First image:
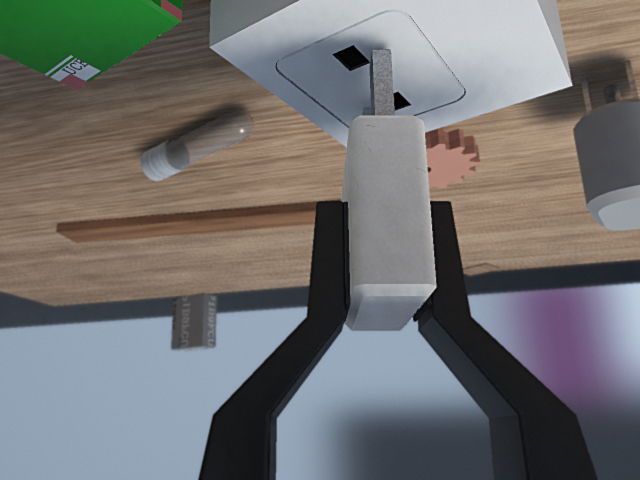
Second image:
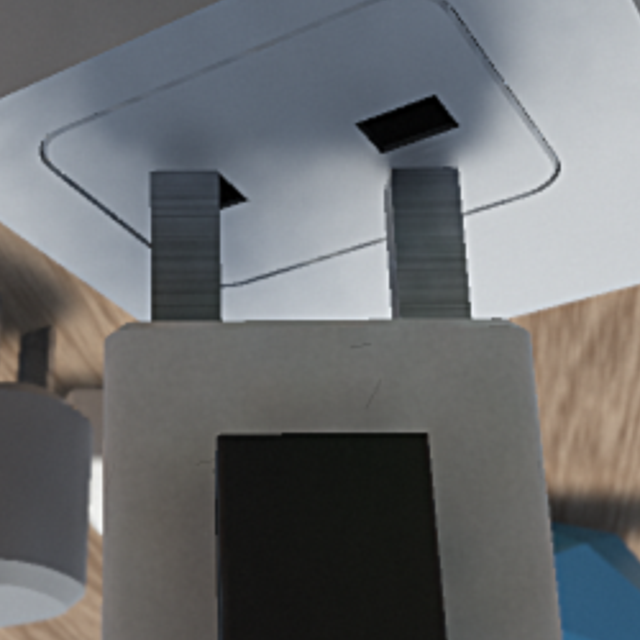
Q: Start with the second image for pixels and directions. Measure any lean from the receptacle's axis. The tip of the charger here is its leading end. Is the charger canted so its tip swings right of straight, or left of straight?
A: Left

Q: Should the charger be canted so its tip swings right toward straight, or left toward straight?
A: Right

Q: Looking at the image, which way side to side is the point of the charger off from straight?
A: Left

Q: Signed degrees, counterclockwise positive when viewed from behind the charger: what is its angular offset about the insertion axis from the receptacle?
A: -34

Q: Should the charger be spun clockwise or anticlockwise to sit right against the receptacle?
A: anticlockwise

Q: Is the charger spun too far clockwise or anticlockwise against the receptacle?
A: clockwise
